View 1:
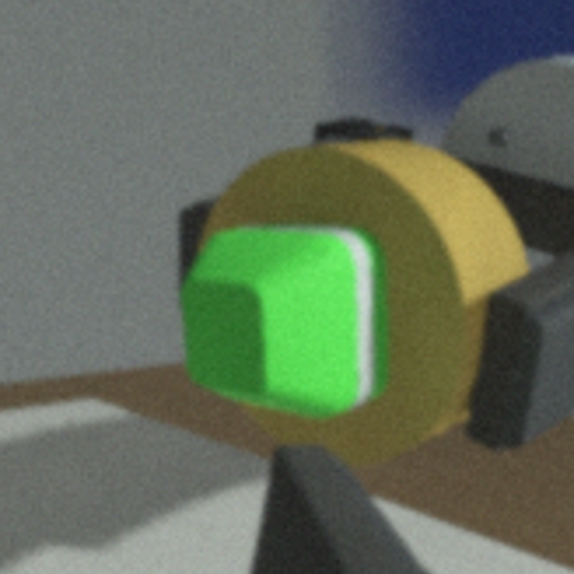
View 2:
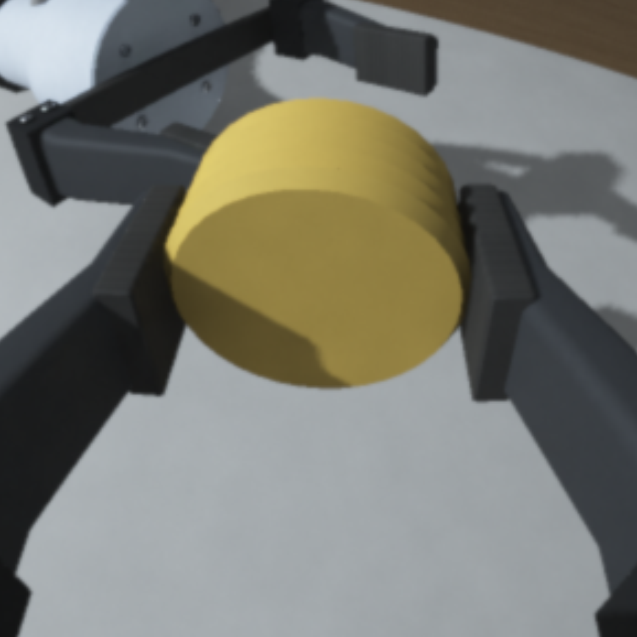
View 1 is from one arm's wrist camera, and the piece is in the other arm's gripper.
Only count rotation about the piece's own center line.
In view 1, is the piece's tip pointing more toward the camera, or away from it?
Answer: toward
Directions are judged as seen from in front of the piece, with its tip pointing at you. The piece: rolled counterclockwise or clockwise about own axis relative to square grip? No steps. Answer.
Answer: counterclockwise
